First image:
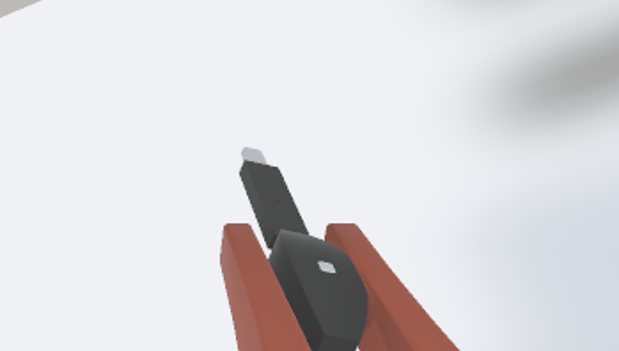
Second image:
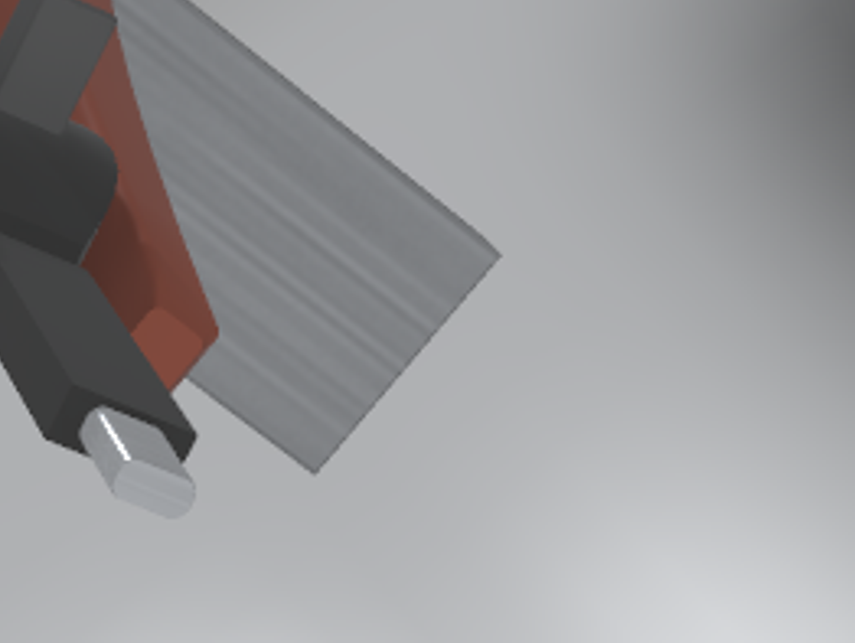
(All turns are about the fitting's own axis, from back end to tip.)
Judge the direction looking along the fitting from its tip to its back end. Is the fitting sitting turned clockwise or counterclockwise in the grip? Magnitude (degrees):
13° counterclockwise
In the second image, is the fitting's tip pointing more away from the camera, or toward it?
Toward
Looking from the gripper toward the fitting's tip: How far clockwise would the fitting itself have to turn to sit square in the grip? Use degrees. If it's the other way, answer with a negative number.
-13
